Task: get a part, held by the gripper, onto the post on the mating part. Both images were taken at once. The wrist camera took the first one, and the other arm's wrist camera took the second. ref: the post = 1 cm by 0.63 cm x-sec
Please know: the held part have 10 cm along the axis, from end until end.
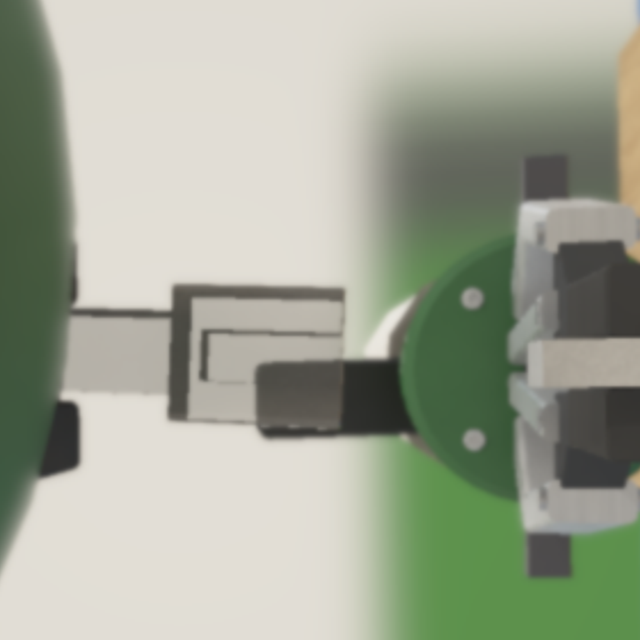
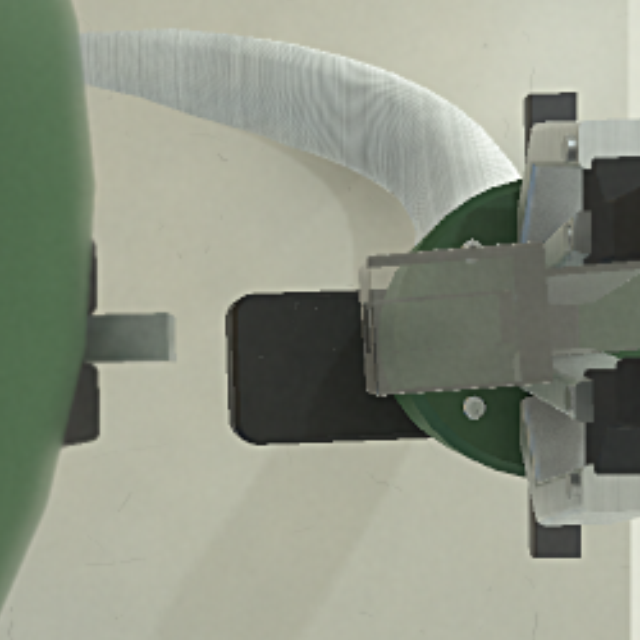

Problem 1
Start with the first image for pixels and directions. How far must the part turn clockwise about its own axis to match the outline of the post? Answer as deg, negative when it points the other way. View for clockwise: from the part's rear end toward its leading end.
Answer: 1

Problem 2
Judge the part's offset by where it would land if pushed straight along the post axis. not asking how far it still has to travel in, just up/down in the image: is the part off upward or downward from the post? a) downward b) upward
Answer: b

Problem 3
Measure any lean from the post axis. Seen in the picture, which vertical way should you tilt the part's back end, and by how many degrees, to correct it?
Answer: Down, 3°

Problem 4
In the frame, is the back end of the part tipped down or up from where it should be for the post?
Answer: up

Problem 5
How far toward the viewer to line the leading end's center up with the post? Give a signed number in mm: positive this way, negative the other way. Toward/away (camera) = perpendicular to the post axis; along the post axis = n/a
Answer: -5.0

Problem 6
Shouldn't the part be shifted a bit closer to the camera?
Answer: No

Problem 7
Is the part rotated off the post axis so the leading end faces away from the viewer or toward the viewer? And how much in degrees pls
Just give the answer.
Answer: 0°
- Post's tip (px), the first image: [534, 364]
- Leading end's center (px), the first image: [341, 360]
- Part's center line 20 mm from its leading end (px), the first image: [195, 356]
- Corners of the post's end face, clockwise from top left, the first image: [527, 342], [542, 340], [542, 387], [528, 386]
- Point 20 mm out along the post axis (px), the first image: [386, 367]
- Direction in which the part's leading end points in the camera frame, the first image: [0.99, 0.04, -0.13]
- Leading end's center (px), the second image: [366, 328]
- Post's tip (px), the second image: [172, 338]
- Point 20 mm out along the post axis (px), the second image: [321, 334]
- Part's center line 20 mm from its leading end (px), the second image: [516, 316]
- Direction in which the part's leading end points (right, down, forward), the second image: [-0.99, 0.07, 0.10]
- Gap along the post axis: 26.2 mm
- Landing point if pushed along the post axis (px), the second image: [175, 332]
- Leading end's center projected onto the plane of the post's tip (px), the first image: [542, 356]
